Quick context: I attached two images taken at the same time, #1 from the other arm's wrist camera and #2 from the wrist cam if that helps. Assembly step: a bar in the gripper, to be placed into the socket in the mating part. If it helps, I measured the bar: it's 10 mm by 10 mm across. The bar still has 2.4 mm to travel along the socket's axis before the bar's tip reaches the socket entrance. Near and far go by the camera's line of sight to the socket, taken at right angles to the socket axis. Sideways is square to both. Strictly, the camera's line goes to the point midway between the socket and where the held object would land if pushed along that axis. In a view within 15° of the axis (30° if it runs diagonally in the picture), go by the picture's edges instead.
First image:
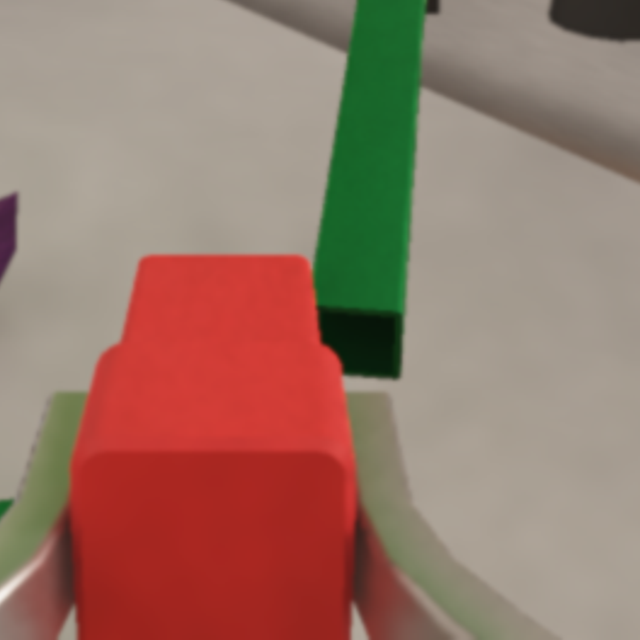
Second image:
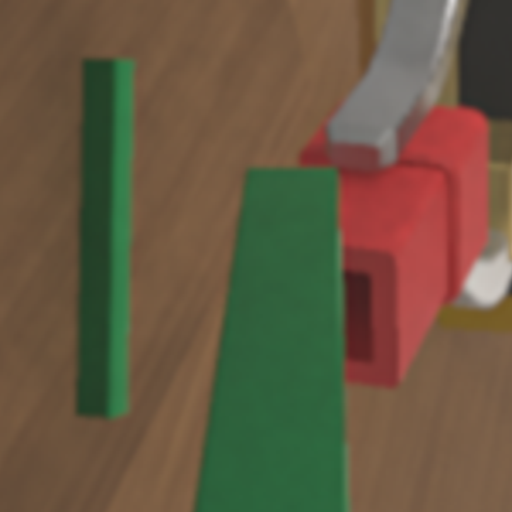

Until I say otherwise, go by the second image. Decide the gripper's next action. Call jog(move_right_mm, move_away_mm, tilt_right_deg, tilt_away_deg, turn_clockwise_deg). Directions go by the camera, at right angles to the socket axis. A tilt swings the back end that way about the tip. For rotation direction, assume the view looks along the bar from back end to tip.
jog(9.1, 10.1, -11, 18, -1)
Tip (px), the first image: [354, 343]
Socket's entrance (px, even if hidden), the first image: [224, 334]
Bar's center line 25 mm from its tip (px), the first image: [371, 193]
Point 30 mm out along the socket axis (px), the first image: [229, 225]
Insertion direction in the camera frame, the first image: [0.00, 0.23, -0.97]
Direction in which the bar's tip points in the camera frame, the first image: [-0.15, 0.53, -0.83]
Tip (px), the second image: [291, 211]
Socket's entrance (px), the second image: [323, 312]
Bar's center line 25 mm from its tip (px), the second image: [286, 294]
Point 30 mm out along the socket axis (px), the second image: [222, 467]
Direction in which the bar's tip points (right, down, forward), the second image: [-0.03, -0.23, 0.97]
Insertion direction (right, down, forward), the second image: [0.29, -0.37, 0.88]
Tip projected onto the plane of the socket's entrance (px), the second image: [299, 201]
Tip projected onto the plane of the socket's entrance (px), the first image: [356, 354]
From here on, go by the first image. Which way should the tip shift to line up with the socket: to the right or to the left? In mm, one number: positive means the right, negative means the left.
-13
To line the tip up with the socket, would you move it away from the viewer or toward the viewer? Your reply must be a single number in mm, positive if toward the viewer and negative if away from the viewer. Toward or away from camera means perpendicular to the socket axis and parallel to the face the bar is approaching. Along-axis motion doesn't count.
3
